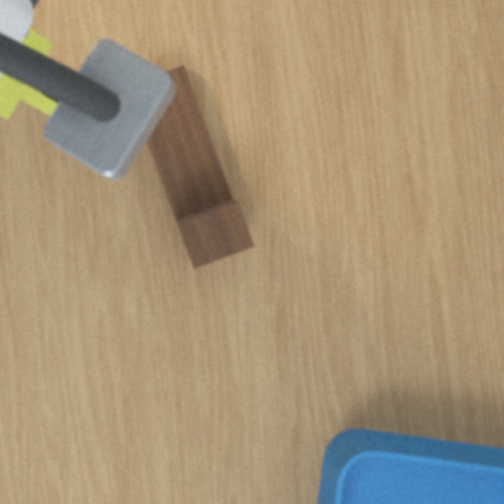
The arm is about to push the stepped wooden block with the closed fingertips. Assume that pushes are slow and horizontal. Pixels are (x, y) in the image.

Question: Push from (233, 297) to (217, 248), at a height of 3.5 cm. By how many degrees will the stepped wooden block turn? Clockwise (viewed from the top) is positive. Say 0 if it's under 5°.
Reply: 0
